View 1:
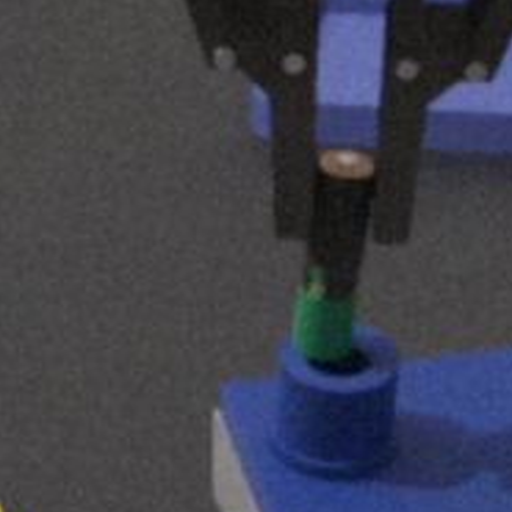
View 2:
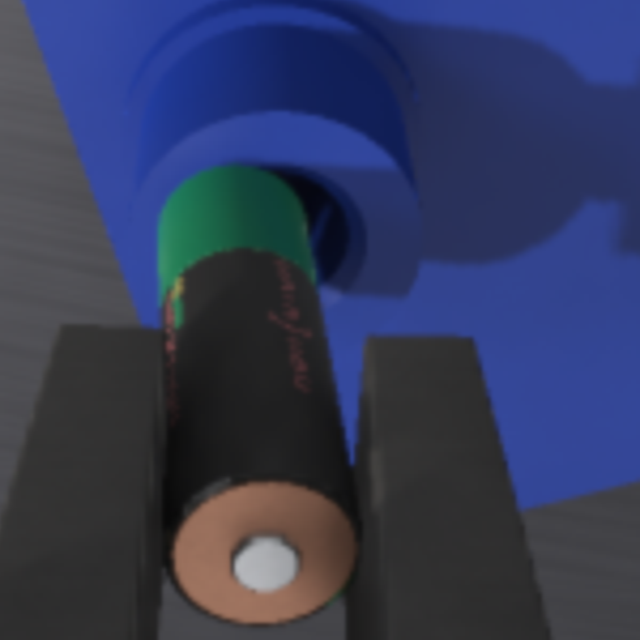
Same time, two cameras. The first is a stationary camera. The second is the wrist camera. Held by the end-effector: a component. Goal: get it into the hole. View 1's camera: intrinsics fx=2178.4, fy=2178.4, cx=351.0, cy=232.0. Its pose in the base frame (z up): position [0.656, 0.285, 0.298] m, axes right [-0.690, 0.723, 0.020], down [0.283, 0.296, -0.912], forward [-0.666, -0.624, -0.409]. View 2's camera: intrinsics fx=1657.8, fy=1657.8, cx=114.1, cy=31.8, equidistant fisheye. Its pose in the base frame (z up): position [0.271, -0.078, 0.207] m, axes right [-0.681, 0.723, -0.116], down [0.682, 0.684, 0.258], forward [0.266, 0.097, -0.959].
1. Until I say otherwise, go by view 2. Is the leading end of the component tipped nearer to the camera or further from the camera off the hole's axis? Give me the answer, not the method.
Further

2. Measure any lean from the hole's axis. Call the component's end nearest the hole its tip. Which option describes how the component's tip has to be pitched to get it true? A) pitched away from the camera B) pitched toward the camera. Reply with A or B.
B

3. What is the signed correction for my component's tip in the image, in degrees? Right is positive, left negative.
3°

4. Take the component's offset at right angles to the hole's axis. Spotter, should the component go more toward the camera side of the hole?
No

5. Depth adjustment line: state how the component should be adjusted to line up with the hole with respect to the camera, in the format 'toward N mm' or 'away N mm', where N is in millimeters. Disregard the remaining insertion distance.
away 2 mm

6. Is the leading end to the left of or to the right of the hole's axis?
Left

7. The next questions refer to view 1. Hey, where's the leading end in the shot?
[322, 344]

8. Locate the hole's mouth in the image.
[339, 355]

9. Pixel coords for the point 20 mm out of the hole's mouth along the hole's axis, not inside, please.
[344, 286]

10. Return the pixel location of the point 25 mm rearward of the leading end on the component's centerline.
[334, 256]

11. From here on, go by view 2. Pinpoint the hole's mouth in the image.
[275, 245]

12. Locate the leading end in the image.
[231, 229]

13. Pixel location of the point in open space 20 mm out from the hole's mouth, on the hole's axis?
[278, 360]

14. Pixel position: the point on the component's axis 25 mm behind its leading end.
[246, 368]

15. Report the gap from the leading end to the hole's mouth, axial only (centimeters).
0.1 cm

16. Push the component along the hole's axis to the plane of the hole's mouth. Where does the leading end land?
[232, 224]

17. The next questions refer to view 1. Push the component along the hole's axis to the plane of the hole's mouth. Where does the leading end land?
[321, 348]
